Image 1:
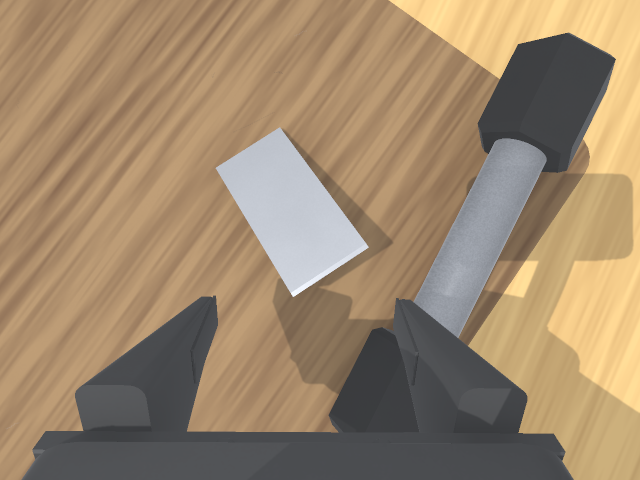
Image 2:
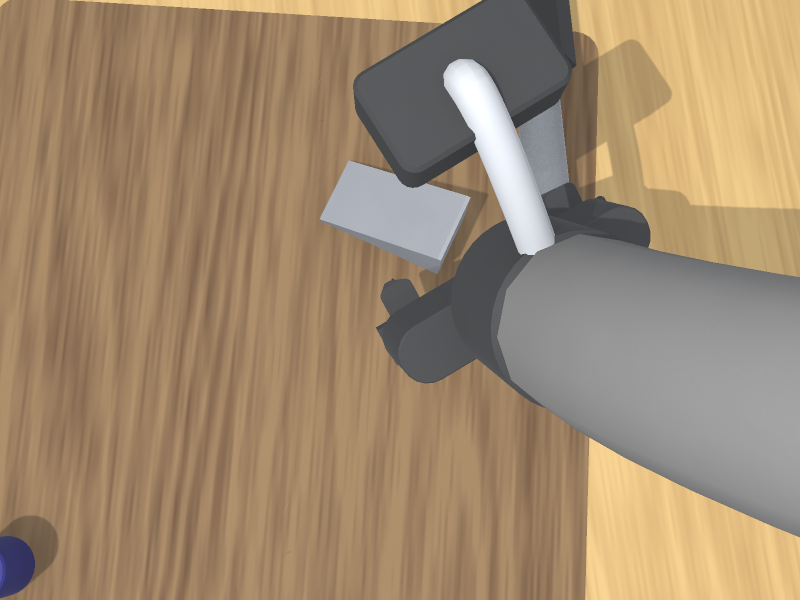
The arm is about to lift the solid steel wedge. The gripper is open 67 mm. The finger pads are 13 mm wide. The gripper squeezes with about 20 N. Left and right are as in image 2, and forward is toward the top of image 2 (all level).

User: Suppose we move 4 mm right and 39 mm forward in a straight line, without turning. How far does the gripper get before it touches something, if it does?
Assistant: All the way
